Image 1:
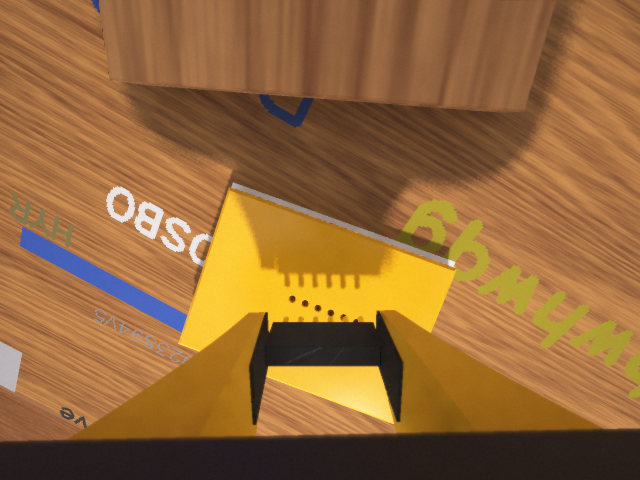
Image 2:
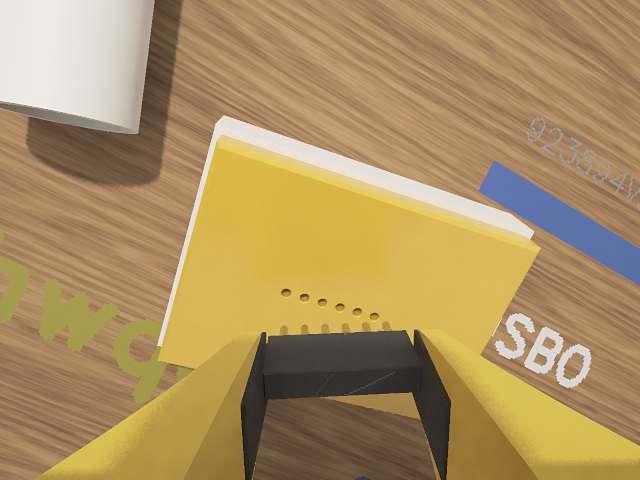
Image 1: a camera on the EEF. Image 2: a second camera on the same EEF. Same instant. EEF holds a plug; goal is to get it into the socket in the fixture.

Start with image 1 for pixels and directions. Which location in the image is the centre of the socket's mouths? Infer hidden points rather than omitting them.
(324, 310)

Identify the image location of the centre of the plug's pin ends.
(323, 318)

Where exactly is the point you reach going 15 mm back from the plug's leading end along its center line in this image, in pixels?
(322, 340)

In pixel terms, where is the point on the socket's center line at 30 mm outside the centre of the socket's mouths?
(320, 340)

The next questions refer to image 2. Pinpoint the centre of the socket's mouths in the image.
(331, 305)

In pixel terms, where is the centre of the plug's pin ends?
(335, 327)

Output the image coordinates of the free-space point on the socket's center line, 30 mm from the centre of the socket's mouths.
(344, 380)

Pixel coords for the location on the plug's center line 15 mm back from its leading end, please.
(339, 358)

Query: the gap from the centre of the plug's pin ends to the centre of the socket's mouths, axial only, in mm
10

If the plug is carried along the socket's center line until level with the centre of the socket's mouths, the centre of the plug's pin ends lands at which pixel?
(331, 305)

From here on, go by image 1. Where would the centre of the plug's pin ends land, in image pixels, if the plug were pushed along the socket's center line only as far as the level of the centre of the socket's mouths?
(324, 310)

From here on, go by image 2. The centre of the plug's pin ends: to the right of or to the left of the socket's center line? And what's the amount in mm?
0 mm

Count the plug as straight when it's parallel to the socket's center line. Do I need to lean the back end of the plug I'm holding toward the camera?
No.

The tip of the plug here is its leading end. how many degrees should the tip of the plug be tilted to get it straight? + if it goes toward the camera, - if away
+7°

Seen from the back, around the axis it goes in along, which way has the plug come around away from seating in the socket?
Counterclockwise

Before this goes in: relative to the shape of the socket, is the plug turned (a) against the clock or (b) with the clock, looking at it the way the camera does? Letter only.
a

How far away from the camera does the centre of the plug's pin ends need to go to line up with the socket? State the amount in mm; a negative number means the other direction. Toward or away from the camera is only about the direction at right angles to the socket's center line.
0

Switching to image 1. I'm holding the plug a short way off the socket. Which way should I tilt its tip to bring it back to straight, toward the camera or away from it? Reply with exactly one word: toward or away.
away
